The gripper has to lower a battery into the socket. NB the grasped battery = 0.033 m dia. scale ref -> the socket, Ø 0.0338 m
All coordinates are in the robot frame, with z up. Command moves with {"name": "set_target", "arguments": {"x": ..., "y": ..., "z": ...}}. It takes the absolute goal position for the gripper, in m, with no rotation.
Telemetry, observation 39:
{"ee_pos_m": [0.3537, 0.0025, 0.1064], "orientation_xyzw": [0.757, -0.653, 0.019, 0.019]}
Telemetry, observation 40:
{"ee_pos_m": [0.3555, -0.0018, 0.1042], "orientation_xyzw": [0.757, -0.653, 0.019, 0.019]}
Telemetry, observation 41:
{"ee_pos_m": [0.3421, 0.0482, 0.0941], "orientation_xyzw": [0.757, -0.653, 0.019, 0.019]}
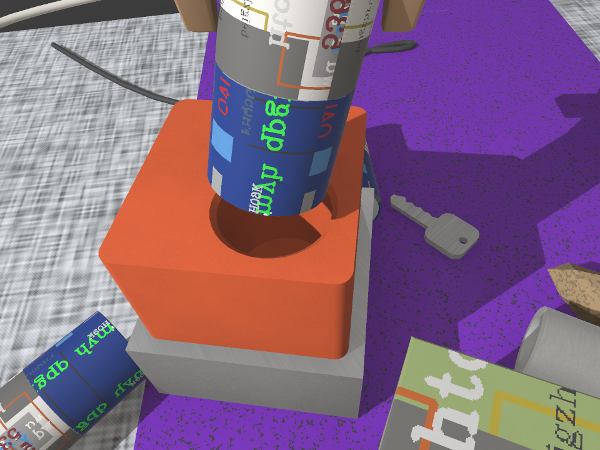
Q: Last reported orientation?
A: [0.757, -0.653, 0.019, 0.019]

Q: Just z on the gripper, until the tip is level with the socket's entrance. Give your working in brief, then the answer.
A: Now at [0.3421, 0.0482, 0.0941]
Move by [0.0000, 0.0000, -0.0098]
x: 0.3421 + 0.0000 = 0.3421
y: 0.0482 + 0.0000 = 0.0482
z: 0.0941 - 0.0098 = 0.0843
Answer: {"name": "set_target", "arguments": {"x": 0.3421, "y": 0.0482, "z": 0.0843}}

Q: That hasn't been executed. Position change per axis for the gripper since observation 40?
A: [-0.0134, 0.0500, -0.0101]
